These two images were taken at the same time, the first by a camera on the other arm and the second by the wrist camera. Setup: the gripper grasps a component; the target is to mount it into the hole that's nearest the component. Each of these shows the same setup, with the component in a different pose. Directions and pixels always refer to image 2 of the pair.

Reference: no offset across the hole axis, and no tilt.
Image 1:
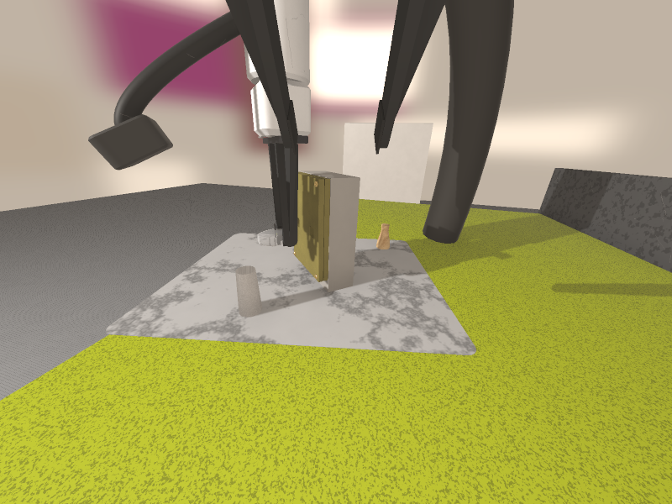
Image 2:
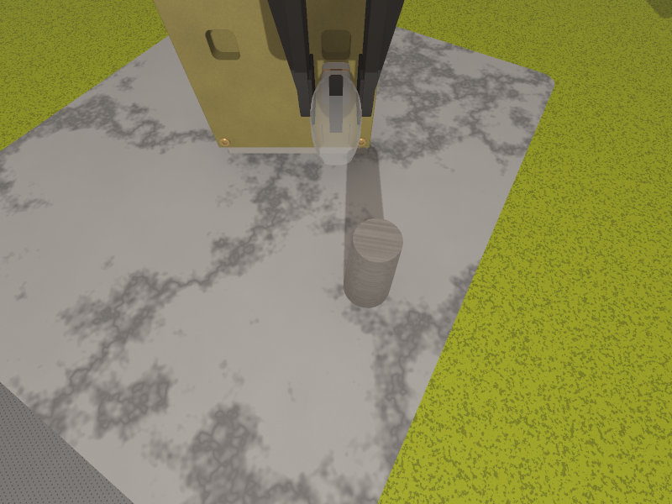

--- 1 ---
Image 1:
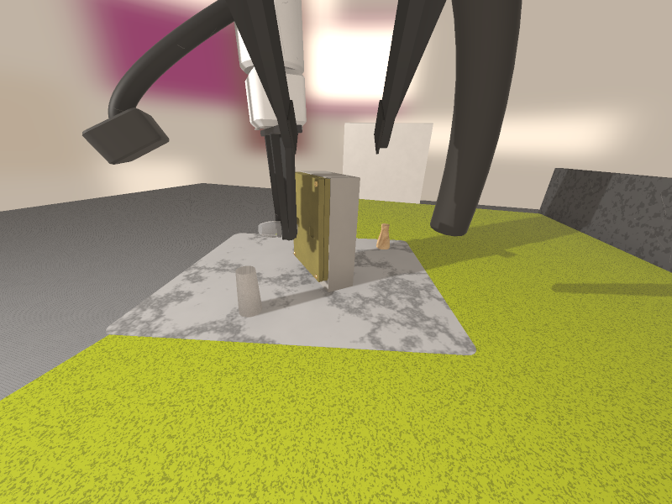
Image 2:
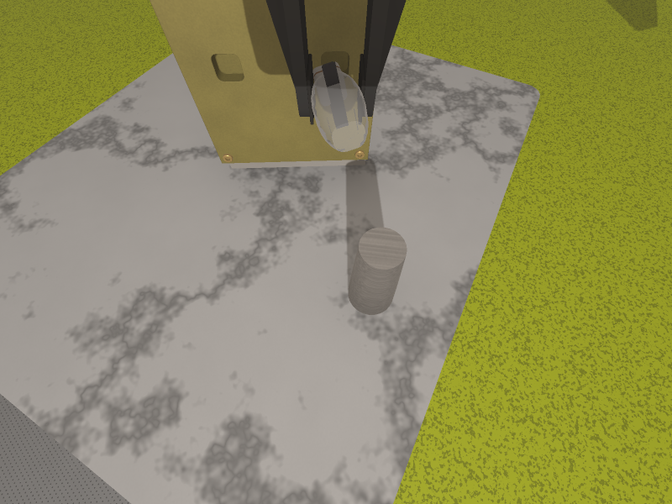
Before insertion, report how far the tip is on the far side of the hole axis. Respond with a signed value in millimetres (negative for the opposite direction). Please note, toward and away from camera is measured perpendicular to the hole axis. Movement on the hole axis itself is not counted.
-6.4

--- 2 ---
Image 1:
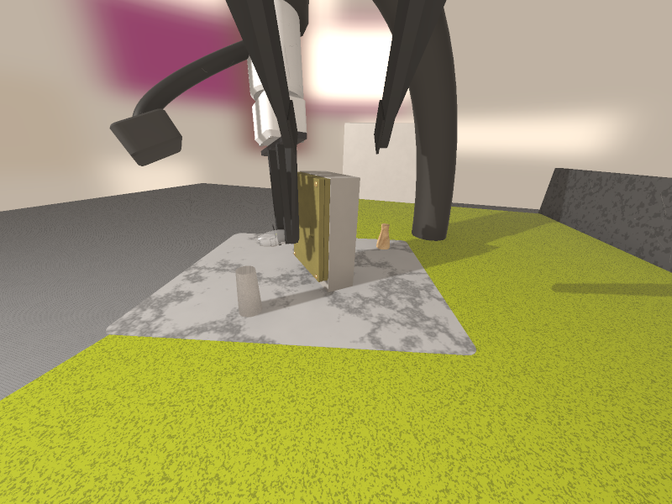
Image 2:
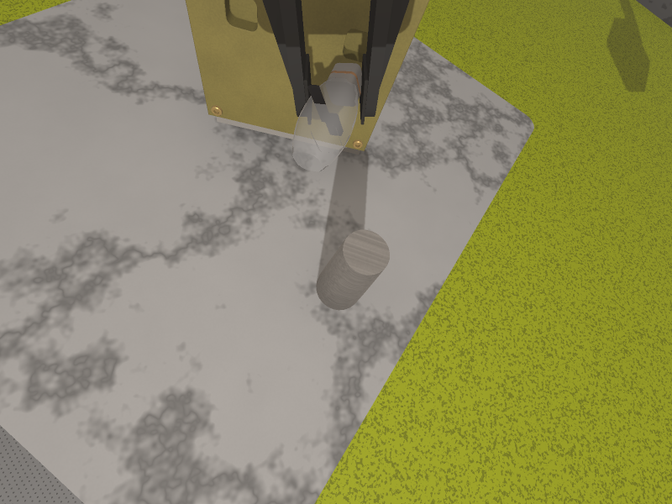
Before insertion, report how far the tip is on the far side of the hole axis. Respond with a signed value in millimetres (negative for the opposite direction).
-0.6

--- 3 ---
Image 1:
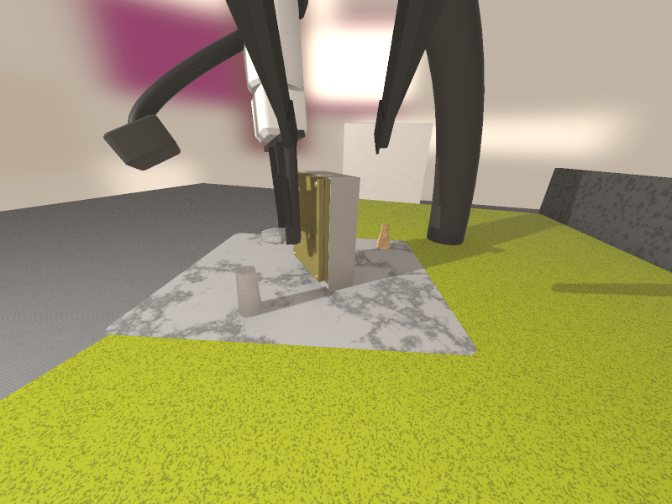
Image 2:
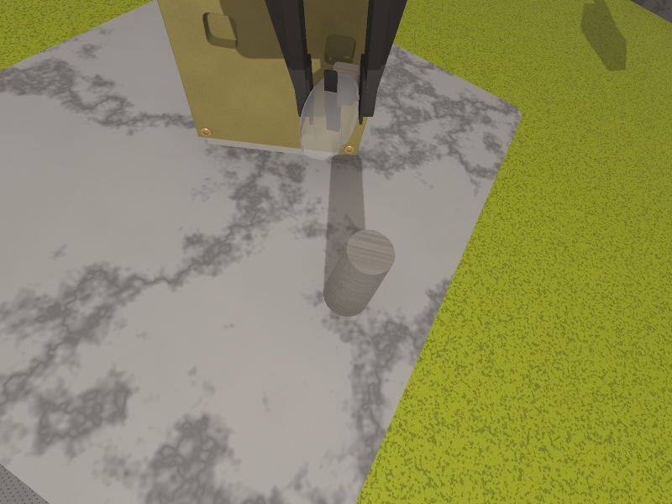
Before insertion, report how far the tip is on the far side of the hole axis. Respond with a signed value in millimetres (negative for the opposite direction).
+0.7

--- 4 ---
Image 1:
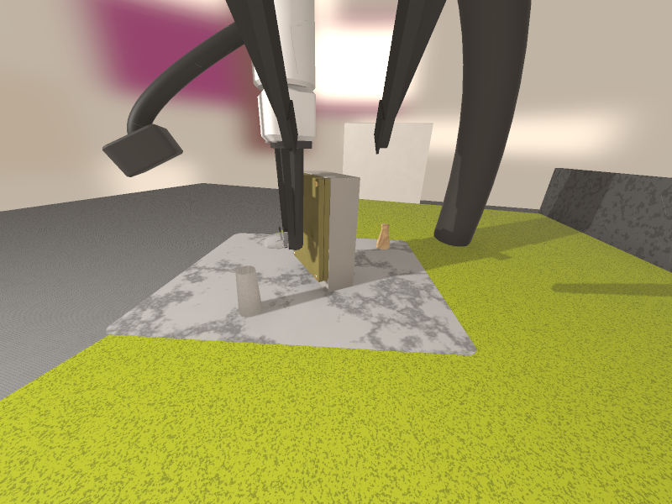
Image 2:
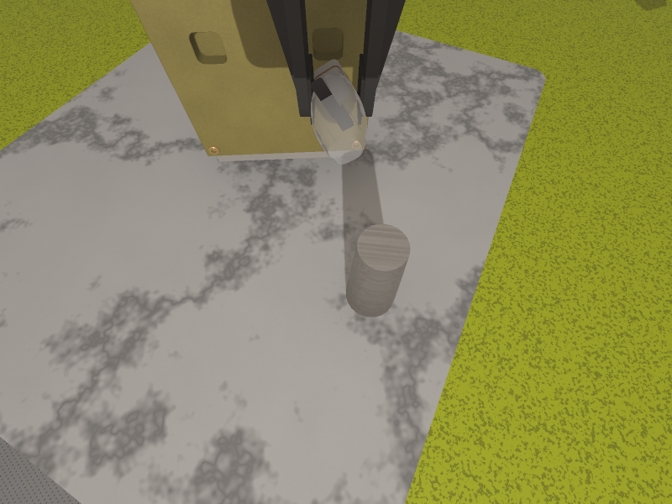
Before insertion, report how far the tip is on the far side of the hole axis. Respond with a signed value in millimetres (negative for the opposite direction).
+4.3

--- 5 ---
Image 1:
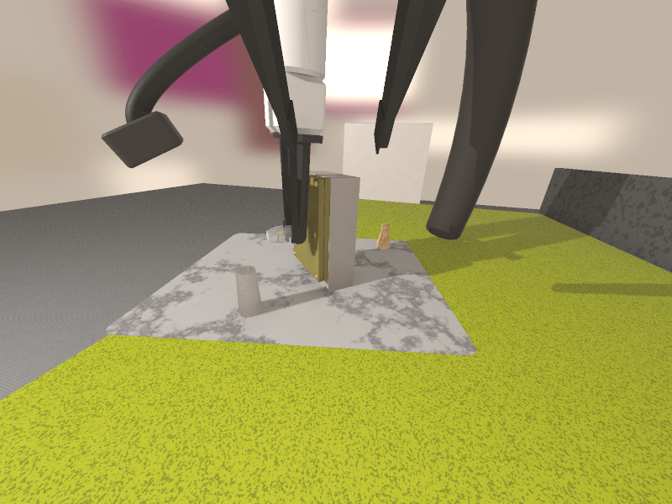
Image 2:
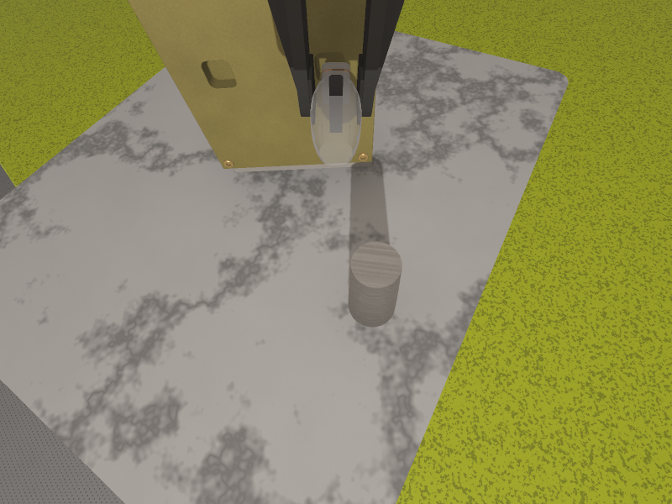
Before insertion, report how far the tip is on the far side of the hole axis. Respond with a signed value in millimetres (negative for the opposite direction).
-3.8
